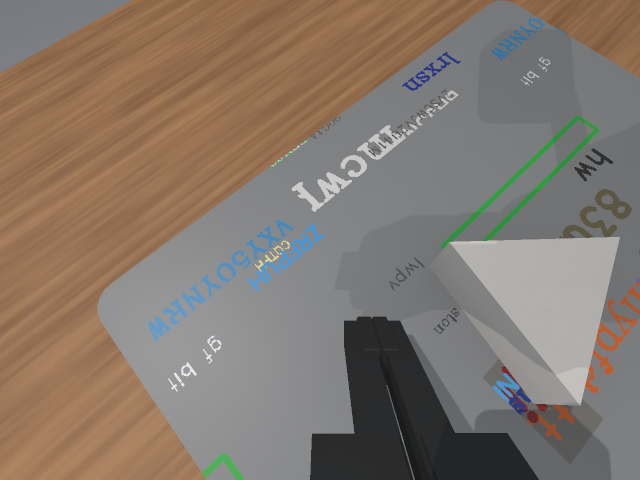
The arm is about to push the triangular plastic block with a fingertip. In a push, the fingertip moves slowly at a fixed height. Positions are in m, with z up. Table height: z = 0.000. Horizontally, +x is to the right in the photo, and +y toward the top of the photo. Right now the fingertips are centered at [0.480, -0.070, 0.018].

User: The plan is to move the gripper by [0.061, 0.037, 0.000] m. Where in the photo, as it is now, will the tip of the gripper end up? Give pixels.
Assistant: [506, 245]

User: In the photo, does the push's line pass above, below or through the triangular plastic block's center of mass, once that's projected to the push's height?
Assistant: Above it

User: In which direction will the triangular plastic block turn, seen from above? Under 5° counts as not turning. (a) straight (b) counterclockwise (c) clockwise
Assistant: c
